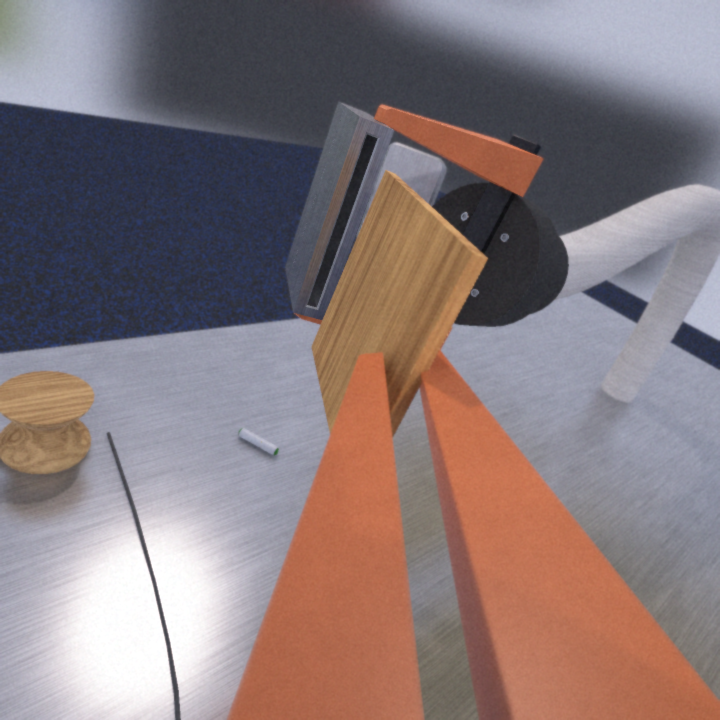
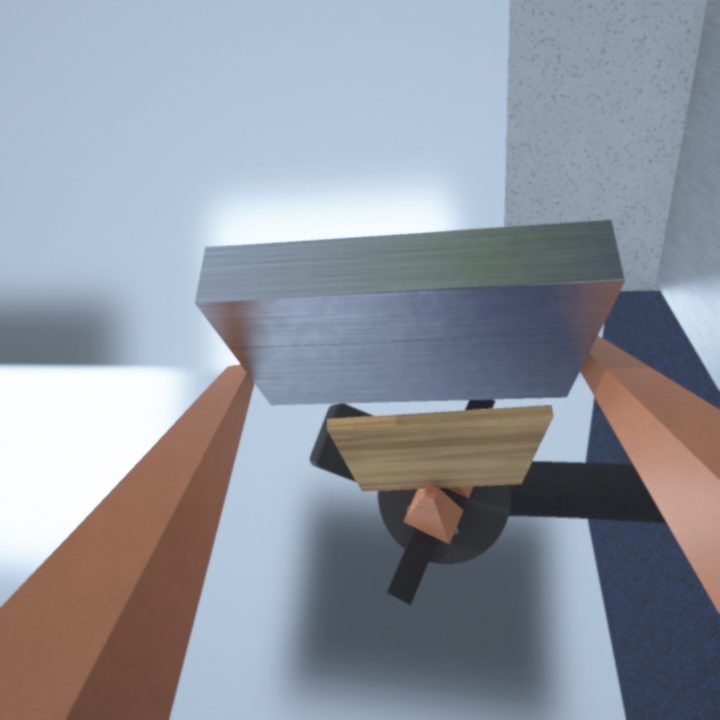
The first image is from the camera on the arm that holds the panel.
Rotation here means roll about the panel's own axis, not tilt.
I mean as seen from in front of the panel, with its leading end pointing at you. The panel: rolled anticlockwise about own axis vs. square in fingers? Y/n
yes

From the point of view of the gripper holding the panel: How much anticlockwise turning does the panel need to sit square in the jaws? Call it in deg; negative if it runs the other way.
28

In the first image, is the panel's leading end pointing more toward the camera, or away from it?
away

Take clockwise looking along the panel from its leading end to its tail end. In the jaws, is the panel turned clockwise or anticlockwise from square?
anticlockwise

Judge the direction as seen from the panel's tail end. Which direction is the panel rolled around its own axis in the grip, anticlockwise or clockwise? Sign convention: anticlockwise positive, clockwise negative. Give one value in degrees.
-28
